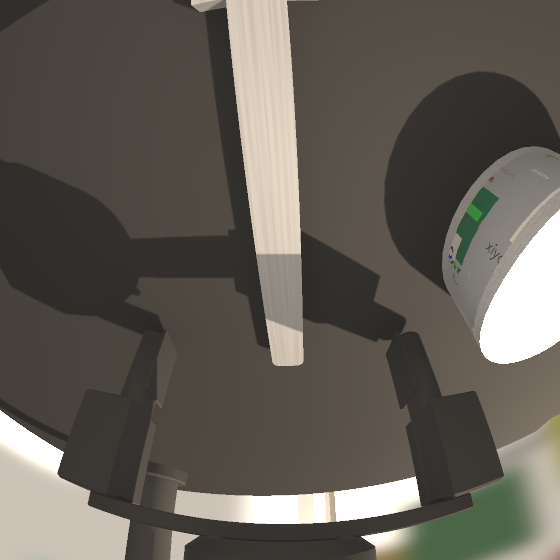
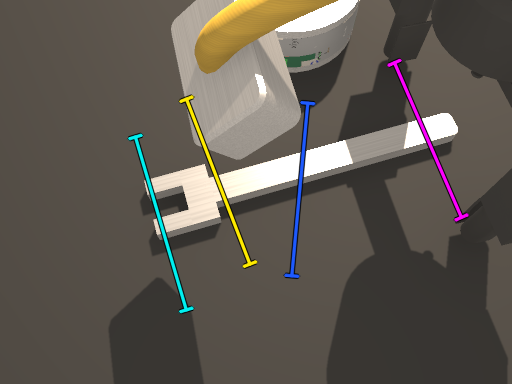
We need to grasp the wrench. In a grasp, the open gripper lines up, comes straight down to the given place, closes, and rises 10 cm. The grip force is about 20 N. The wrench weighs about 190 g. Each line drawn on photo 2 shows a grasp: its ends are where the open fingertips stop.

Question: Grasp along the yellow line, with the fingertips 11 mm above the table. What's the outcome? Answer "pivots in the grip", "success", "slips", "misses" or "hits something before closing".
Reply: misses
